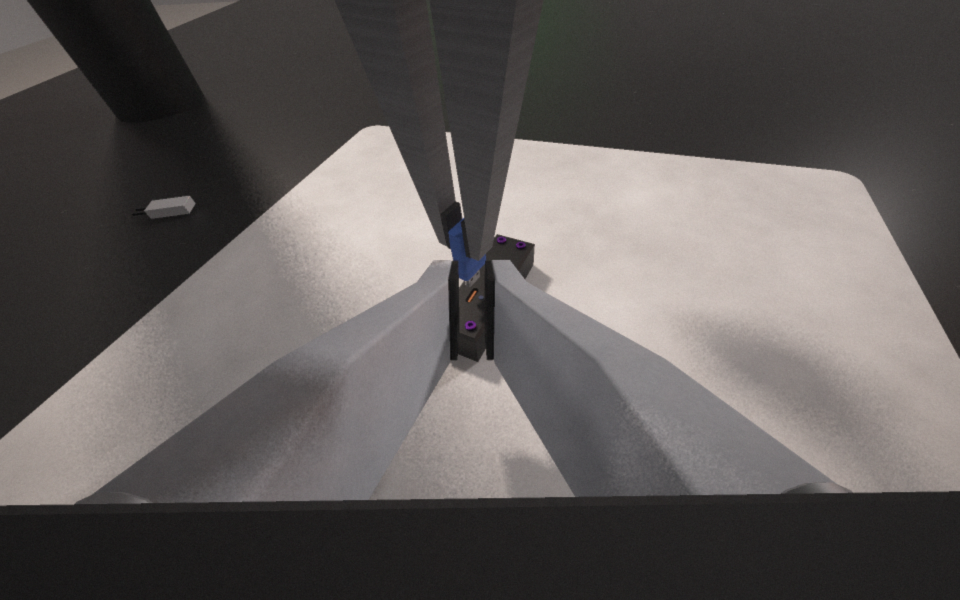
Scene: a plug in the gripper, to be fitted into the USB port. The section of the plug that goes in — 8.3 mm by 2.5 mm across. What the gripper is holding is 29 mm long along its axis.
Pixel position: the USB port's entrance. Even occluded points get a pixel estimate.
(472, 295)
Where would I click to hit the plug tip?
(473, 280)
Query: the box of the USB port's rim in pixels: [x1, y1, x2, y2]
[465, 287, 478, 302]
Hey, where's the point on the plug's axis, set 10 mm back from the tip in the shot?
(470, 263)
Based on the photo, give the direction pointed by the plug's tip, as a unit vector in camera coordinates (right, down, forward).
[0.08, 0.63, 0.77]
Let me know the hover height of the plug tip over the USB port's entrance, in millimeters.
6.9
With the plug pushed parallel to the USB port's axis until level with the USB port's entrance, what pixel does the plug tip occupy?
(474, 292)
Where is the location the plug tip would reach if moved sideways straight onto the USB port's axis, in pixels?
(470, 283)
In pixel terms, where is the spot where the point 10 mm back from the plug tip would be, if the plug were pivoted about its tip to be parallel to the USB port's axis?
(471, 262)
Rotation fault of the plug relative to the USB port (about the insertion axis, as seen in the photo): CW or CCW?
CW
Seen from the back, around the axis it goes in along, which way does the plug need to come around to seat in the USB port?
Counterclockwise
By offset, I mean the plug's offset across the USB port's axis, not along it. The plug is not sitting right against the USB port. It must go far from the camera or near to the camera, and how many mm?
Near to the camera, by 1.6 mm.
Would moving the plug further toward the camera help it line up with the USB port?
Yes
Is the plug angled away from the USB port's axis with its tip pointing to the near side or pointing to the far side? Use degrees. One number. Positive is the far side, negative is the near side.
+2
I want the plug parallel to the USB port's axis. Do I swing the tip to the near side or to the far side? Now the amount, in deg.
2° to the near side
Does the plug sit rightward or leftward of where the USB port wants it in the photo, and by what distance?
Rightward, 1.1 mm
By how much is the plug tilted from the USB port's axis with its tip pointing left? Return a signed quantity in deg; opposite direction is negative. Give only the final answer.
-1
